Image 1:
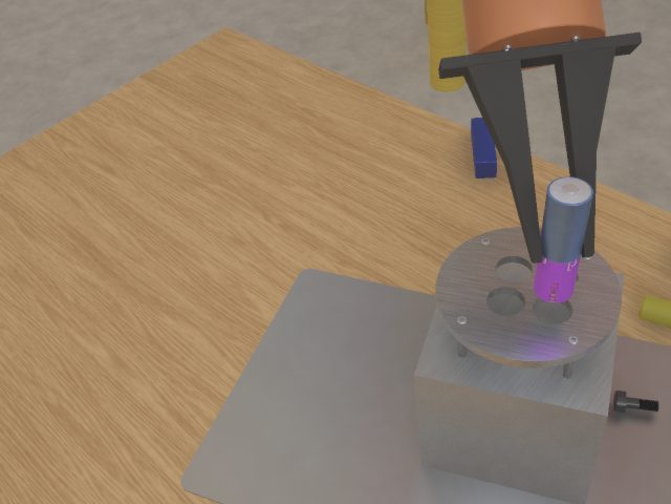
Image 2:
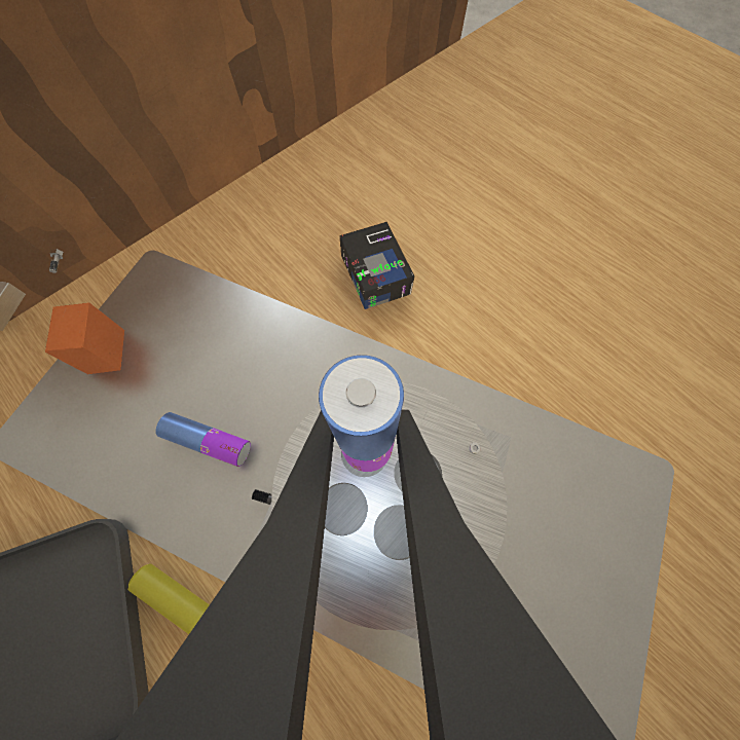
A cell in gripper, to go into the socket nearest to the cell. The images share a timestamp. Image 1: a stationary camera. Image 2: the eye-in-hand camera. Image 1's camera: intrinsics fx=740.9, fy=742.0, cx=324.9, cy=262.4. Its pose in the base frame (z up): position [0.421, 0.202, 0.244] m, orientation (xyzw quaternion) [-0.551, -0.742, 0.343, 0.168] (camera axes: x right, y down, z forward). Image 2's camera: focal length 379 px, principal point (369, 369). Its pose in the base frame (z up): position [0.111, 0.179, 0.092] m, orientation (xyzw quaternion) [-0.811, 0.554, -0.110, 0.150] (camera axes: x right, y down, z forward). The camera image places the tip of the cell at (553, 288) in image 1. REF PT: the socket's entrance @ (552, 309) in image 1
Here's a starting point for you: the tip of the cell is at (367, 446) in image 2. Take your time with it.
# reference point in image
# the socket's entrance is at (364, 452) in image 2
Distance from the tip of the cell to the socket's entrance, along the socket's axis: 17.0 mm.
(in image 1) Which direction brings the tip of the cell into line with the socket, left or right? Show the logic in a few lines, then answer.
Lower end at (553, 288), socket at (552, 309)
Gap along the axis ≈ 17.0 mm
Pushed straight in, it lands at (550, 309)
Its miss has a component of 2.1 px left
Scale that way ≈ 1.87 px/mm
Offset = 2.1 / 1.87 = 1.1 mm
=> right

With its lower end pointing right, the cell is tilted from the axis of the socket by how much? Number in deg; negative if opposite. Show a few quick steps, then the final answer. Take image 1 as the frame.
Lower end at (553, 288)
50 mm back along its center line: (564, 221)
If it were straight, that would be at (562, 221)
The difference has a component of 2.8 px right
At about 2.12 px/mm, that's 2.8 / 2.12 = 1.3 mm
Its upper end leans asin(1.3 / 50) = 1° that way, so its lower end points left
=> -1
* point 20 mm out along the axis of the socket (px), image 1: (555, 285)
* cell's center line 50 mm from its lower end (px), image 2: (363, 414)
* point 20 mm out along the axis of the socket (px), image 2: (364, 444)
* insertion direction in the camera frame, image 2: [-0.01, 0.37, 0.93]
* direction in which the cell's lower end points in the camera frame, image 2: [0.02, 0.37, 0.93]
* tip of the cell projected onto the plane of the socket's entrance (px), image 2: (367, 452)
